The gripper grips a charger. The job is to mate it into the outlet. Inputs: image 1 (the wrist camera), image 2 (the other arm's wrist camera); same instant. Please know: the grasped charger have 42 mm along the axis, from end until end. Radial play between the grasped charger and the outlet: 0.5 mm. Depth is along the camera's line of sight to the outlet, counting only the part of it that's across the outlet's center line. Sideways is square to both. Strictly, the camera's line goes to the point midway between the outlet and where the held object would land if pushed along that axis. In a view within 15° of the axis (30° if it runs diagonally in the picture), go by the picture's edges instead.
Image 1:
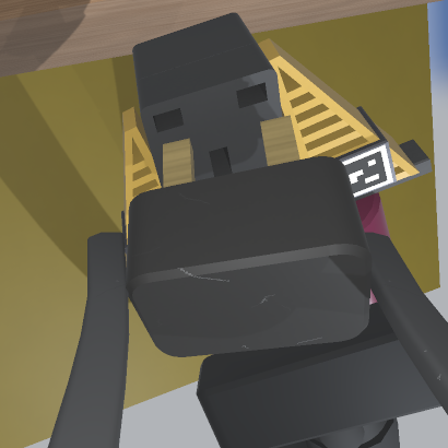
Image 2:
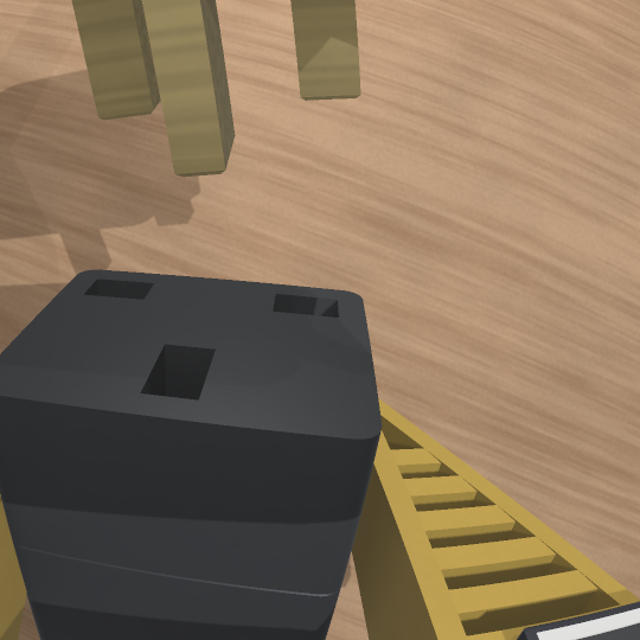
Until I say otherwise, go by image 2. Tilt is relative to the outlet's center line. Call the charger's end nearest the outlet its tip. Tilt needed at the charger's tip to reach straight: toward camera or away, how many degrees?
Toward, 11°
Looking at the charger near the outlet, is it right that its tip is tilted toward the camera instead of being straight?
No
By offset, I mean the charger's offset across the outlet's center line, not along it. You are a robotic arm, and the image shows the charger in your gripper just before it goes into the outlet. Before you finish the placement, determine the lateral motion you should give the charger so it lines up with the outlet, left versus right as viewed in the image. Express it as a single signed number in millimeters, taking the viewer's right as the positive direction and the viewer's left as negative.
-1.8 mm
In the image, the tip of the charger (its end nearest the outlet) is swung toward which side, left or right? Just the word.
right
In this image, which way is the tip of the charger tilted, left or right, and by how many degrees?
Right, 9 degrees
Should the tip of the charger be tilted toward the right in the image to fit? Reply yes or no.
no
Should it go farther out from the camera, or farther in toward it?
Farther in toward the camera, 3.1 mm.
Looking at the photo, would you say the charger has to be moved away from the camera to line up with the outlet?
No
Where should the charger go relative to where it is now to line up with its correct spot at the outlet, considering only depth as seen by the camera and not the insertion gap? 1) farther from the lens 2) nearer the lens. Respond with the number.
2
